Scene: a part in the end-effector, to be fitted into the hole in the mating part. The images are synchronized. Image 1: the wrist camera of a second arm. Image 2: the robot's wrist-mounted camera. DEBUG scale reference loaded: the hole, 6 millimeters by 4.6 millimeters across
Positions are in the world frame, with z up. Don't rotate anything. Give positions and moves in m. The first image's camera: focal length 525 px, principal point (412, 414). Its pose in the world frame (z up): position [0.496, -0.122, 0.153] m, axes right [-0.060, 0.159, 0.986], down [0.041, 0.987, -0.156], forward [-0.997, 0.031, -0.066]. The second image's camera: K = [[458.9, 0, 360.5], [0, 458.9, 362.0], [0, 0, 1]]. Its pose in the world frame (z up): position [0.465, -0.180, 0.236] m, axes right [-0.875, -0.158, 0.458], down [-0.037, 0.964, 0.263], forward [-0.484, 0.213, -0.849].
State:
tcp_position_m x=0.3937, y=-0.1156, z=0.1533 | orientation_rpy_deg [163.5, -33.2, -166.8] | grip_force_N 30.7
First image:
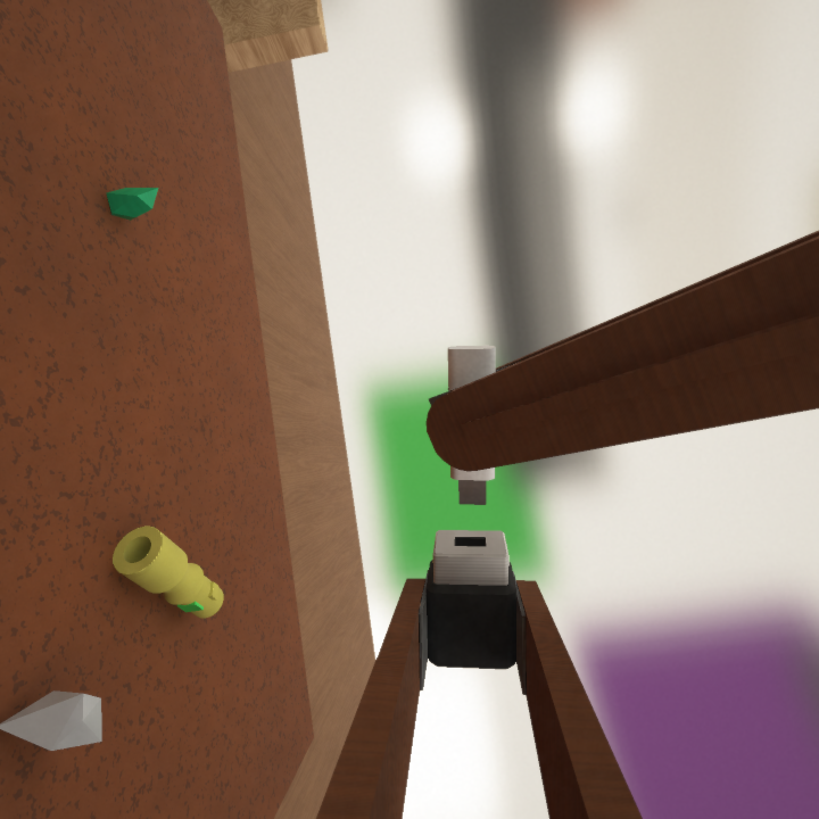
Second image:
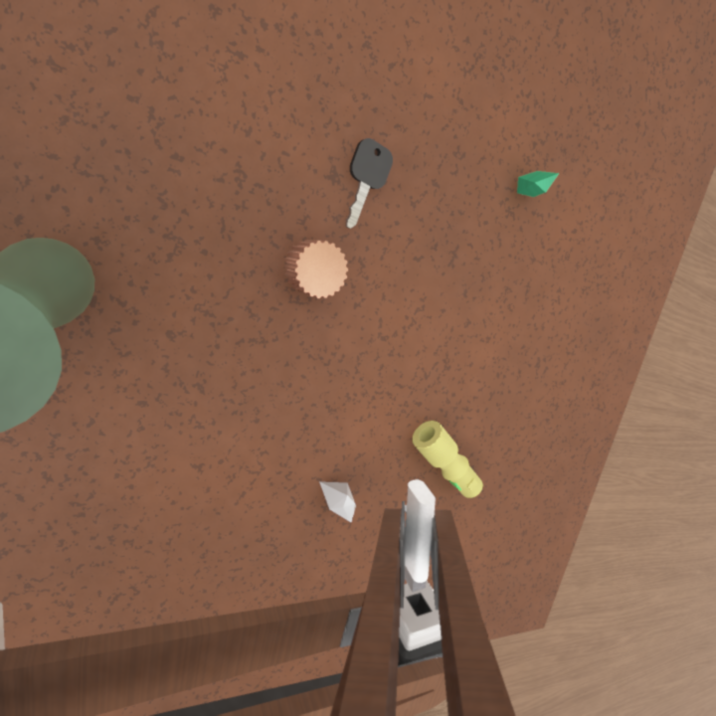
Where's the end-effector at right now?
x=0.3937, y=-0.1156, z=0.1533

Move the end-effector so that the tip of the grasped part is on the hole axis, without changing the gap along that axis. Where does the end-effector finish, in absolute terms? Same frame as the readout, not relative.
x=0.3899, y=-0.1161, z=0.1529

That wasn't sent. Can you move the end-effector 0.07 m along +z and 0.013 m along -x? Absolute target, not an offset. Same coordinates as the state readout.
x=0.3807, y=-0.1156, z=0.2233
